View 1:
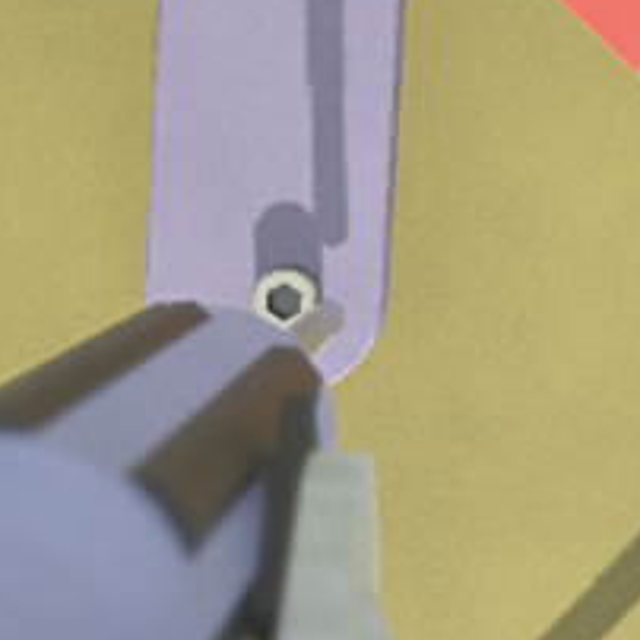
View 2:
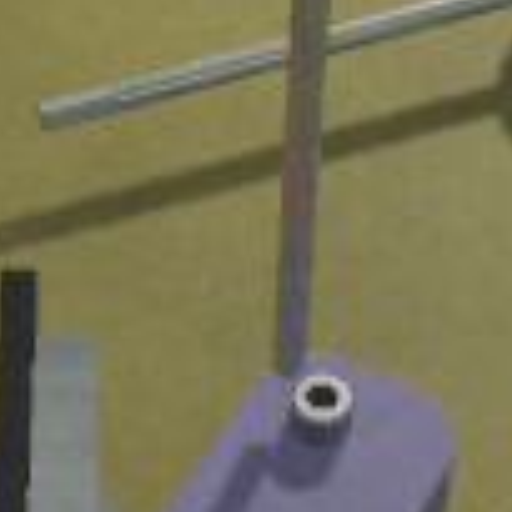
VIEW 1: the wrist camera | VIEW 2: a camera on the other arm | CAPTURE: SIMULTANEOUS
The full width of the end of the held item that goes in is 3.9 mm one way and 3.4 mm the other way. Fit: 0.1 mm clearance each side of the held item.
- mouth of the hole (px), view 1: (284, 301)
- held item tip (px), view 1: (328, 316)
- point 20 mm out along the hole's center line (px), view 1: (257, 322)
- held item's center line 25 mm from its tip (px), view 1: (299, 344)
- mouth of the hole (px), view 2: (322, 396)
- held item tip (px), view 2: (289, 369)
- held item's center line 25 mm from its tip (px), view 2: (297, 221)
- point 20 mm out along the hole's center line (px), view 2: (330, 280)
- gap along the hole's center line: 1 mm
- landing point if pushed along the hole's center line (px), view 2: (288, 373)
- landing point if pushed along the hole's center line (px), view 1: (329, 315)

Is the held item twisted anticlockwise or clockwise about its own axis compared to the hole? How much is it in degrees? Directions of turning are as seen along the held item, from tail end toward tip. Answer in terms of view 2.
1.5° anticlockwise

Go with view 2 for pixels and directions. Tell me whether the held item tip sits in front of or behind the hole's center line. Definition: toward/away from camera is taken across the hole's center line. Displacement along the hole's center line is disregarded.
behind

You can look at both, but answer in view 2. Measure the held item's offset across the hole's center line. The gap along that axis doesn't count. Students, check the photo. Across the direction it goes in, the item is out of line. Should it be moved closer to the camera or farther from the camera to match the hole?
Closer

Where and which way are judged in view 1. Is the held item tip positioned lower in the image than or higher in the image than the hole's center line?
lower
